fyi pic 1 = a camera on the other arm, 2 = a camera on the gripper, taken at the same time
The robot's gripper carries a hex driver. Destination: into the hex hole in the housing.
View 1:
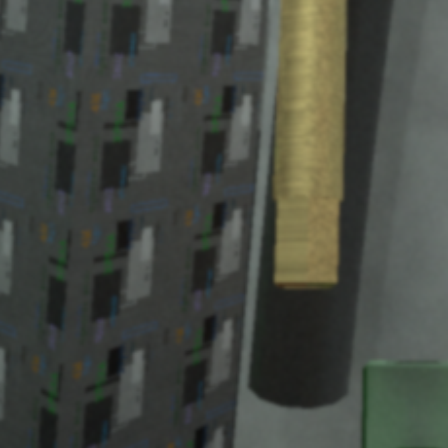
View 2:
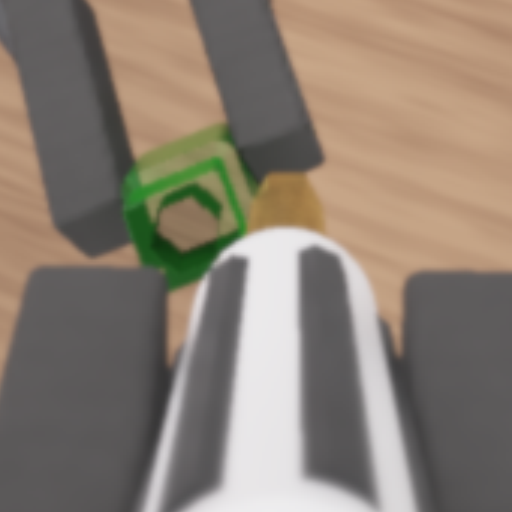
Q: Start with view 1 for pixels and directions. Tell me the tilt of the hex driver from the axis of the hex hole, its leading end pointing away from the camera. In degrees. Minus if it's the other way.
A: 0
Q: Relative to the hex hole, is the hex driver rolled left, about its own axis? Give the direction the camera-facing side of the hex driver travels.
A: yes
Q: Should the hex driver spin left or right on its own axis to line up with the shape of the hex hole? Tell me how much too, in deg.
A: 22° right
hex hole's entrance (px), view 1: (417, 362)
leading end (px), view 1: (305, 287)
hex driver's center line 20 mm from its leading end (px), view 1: (310, 116)
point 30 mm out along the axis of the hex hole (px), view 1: (417, 103)
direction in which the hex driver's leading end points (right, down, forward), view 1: [0.00, 0.97, -0.23]
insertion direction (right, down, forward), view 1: [0.00, 0.97, -0.23]
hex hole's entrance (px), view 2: (184, 235)
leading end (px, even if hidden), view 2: (286, 204)
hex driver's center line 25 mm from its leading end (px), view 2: (285, 261)
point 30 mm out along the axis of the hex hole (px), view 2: (161, 309)
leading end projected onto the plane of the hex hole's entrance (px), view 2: (286, 189)
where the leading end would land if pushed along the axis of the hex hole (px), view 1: (303, 362)
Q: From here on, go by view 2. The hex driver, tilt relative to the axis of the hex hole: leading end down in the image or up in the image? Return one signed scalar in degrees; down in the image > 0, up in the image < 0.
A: 0
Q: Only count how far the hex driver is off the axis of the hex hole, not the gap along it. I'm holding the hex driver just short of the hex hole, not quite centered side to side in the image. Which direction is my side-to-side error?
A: Rightward.
